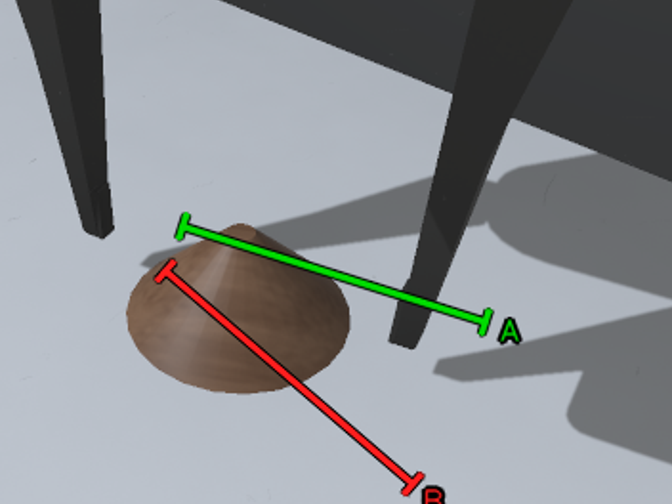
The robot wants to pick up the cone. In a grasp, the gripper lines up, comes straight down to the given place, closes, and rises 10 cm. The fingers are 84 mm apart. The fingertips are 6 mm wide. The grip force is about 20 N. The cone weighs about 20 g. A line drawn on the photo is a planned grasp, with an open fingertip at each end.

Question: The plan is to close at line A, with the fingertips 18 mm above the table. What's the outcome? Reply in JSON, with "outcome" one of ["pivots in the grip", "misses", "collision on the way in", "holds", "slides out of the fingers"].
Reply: {"outcome": "slides out of the fingers"}
